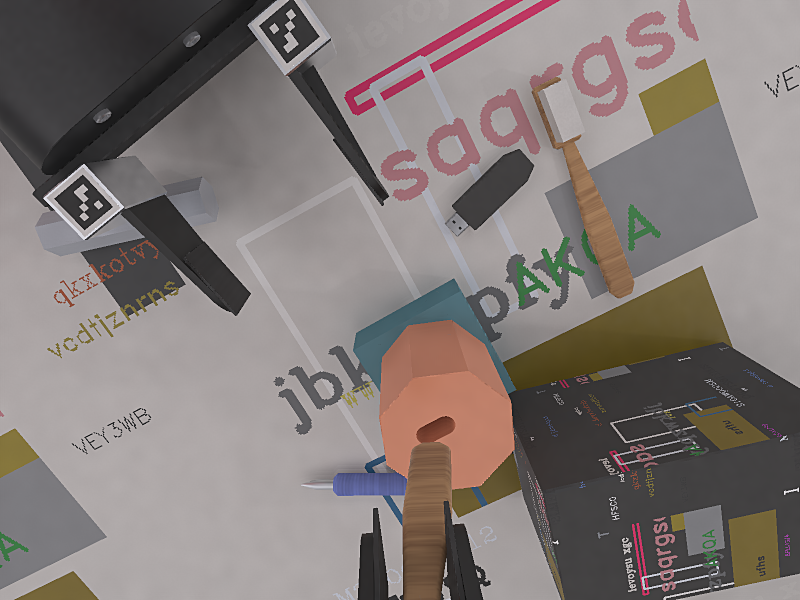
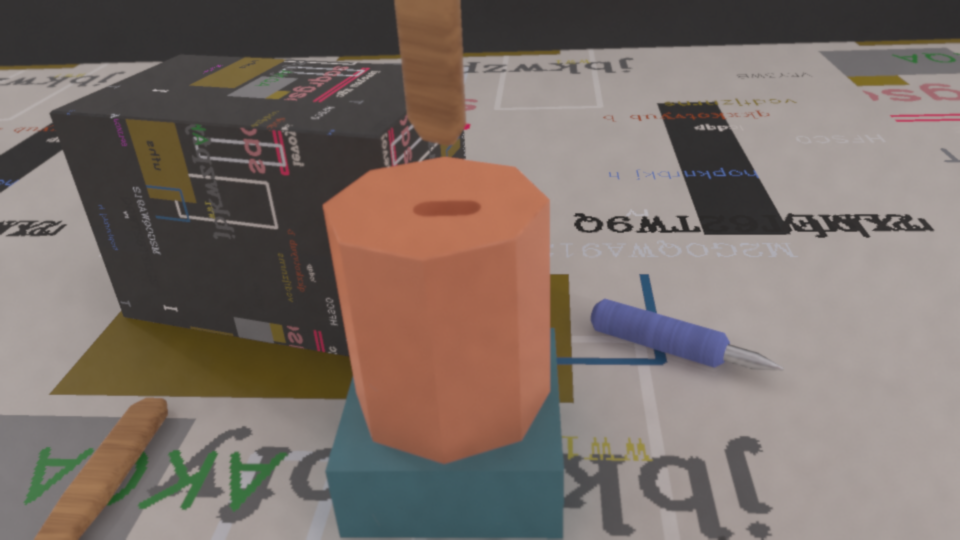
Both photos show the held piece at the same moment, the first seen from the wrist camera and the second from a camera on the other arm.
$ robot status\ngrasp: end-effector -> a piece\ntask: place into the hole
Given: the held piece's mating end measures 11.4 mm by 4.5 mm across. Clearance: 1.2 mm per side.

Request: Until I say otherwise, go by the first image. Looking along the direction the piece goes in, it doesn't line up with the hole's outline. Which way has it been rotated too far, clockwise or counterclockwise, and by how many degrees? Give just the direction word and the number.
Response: clockwise 25
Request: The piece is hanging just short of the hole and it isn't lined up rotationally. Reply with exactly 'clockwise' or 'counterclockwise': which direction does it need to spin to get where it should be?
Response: counterclockwise
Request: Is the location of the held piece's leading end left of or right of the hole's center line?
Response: left
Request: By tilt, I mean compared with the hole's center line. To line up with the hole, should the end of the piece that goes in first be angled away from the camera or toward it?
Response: toward
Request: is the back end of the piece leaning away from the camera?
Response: no
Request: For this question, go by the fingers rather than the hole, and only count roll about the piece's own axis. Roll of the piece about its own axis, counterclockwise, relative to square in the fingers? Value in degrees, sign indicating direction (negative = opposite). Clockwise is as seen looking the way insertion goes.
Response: -1
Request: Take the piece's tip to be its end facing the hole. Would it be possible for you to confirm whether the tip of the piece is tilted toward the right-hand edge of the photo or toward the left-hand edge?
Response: It is tilted toward the right-hand edge.
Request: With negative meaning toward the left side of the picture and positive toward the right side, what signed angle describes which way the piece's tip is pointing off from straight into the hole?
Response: +5°
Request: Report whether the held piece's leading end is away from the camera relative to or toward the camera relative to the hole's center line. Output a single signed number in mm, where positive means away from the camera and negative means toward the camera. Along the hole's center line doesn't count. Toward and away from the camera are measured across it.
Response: -4.8
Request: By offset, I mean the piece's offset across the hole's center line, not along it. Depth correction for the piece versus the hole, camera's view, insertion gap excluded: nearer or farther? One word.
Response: farther
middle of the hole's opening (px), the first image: (435, 430)
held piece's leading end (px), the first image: (431, 446)
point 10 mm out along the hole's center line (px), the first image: (438, 447)
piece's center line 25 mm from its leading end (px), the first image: (428, 490)
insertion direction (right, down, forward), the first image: [-0.01, -0.29, 0.96]
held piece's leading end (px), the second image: (438, 139)
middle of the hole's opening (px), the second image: (446, 208)
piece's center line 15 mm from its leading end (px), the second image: (431, 61)
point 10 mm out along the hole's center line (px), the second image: (443, 161)
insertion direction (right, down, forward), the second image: [0.05, 0.85, 0.52]
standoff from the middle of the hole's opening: 16.7 mm
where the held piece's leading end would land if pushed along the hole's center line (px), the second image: (445, 220)
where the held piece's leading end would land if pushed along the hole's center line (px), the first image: (427, 418)
